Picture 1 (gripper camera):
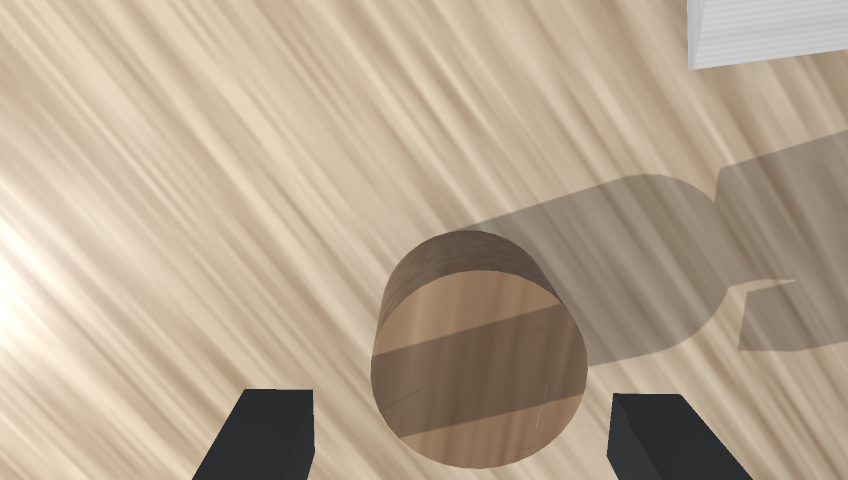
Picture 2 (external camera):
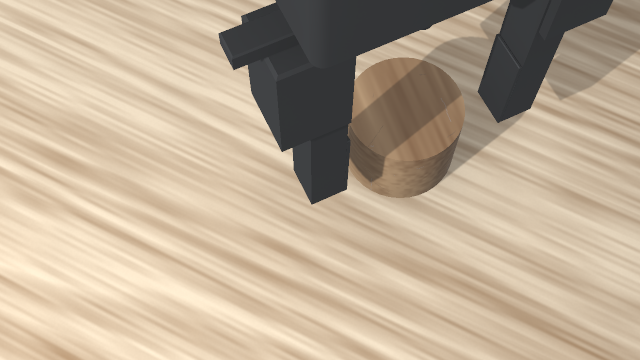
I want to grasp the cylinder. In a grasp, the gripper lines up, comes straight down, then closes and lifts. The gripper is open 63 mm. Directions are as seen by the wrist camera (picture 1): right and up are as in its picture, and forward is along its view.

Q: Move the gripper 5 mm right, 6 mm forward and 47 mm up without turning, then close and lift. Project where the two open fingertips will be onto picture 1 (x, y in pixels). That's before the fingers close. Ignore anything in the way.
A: (340, 200) and (621, 204)

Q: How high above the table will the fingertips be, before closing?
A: 14 mm

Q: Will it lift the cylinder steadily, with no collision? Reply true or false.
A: false
